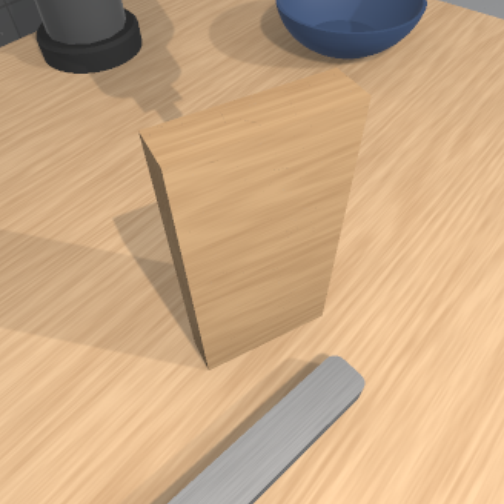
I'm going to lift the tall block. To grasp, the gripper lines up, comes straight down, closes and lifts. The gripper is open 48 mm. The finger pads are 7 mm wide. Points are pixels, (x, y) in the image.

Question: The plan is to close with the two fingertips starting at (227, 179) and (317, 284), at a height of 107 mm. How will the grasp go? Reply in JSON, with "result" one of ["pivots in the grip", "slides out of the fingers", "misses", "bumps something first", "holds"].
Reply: {"result": "bumps something first"}
